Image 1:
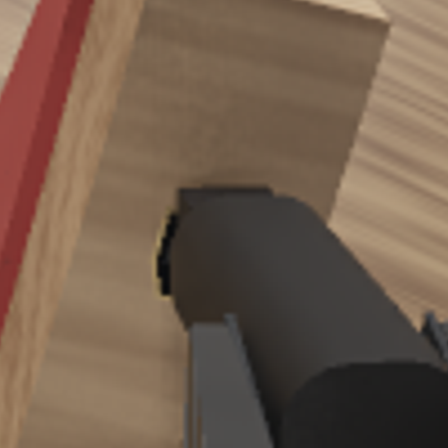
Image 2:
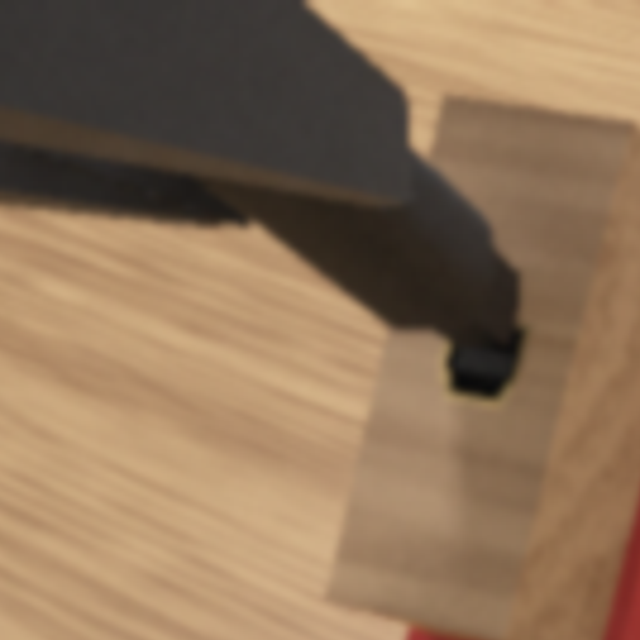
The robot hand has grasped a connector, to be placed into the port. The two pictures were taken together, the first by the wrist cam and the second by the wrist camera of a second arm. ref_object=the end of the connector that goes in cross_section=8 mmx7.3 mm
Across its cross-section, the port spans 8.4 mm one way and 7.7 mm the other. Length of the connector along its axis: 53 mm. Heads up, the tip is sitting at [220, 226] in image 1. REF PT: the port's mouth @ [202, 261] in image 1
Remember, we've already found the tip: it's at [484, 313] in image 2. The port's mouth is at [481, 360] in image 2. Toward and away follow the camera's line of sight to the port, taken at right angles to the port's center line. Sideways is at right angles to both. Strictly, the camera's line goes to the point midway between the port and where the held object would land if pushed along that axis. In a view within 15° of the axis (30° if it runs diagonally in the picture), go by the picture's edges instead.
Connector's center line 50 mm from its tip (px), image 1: [364, 434]
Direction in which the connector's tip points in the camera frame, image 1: [-0.03, -0.29, 0.96]
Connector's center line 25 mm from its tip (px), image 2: [375, 220]
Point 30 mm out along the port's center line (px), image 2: [342, 285]
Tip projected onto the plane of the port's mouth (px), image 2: [492, 318]
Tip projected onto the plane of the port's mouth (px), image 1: [217, 217]
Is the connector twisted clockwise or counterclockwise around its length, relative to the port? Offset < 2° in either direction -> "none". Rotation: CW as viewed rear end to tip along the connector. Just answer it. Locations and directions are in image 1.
Counterclockwise
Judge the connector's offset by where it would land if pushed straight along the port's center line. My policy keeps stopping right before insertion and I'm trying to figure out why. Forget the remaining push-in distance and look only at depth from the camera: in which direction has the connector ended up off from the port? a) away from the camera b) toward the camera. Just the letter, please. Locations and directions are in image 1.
b
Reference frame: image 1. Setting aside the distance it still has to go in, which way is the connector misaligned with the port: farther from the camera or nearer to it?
Nearer
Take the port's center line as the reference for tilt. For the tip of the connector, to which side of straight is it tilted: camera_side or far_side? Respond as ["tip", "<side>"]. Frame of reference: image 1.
["tip", "far_side"]
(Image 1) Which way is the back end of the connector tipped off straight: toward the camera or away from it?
The back end is tipped toward the camera.
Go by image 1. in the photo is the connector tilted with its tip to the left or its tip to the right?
left
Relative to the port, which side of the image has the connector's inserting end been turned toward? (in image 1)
Left
